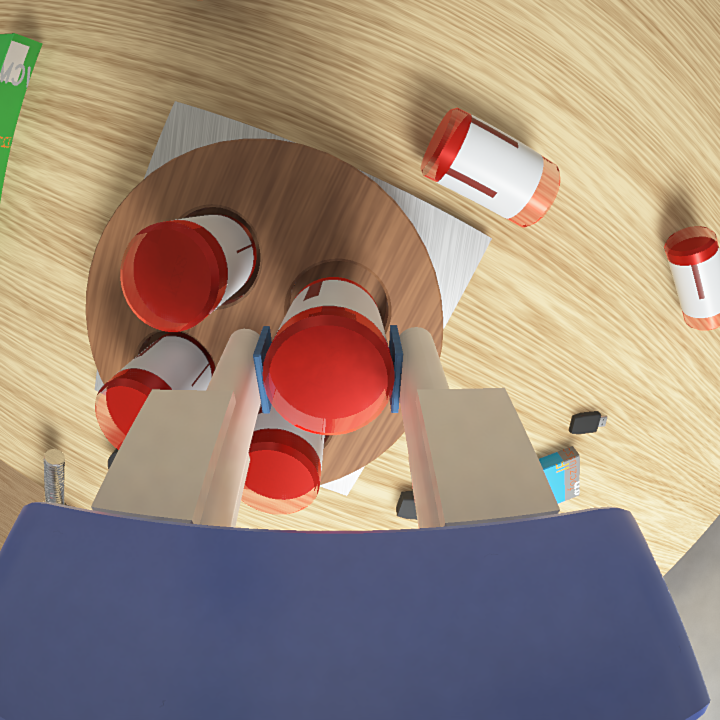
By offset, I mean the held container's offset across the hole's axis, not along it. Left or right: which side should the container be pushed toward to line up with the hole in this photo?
right
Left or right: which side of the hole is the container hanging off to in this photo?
left
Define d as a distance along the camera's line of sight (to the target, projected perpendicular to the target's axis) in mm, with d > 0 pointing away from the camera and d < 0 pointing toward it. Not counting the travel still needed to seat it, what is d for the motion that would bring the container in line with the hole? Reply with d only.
-1.1
